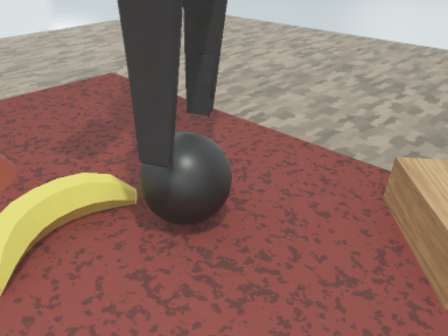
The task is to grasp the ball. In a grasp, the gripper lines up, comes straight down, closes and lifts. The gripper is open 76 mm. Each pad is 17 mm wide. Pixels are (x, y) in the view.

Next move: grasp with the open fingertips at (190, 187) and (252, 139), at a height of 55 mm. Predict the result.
The fingers miss it, and close on air.
